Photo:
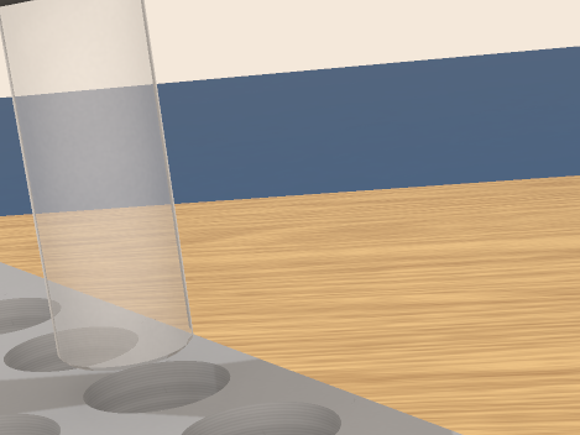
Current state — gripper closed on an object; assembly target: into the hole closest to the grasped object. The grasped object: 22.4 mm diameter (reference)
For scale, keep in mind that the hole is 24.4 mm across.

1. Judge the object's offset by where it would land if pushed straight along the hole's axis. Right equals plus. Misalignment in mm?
-3.9 mm

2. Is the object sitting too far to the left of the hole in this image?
Yes

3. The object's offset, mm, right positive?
-3.9 mm

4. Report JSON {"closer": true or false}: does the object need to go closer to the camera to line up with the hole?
{"closer": true}
